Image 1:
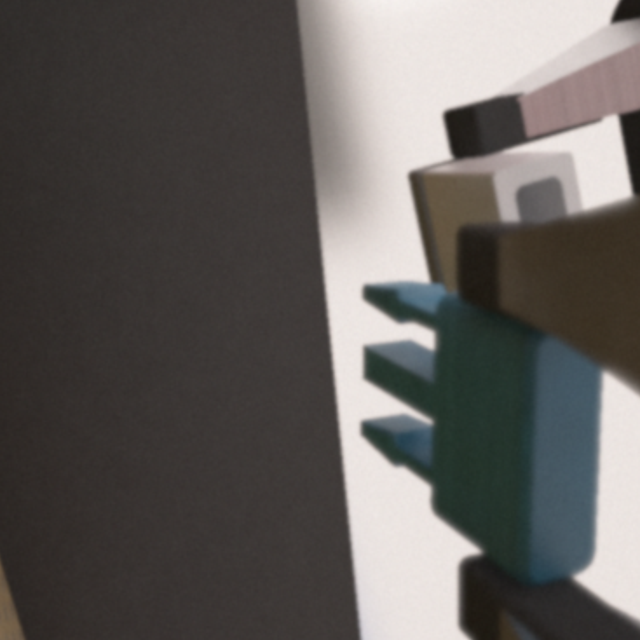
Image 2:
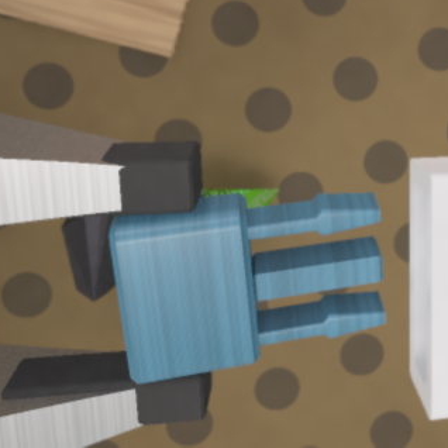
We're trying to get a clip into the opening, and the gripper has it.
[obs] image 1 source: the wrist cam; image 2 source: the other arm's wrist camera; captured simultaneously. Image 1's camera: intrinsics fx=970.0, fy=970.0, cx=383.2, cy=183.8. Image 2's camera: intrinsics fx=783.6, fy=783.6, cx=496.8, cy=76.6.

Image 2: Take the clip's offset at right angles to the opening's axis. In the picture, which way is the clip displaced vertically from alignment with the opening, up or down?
Up

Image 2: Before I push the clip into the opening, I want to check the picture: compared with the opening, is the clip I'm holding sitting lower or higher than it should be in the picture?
higher

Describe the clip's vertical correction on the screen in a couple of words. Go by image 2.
Move it down

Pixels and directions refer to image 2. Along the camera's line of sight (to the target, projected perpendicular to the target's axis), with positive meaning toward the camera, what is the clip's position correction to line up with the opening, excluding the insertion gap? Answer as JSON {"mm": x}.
{"mm": 32.6}

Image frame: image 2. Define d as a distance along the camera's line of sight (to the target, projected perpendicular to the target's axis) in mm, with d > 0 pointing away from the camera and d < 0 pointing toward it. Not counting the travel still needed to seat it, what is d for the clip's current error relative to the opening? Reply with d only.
32.6

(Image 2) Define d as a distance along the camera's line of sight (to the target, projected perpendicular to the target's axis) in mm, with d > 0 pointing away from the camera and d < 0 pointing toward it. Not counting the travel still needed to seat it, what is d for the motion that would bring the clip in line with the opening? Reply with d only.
-32.6

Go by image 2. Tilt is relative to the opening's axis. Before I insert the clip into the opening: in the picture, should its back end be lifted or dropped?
Lifted

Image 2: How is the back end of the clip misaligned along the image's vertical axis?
Tilted down

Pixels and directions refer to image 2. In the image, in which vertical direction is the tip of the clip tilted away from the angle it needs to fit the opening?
Up
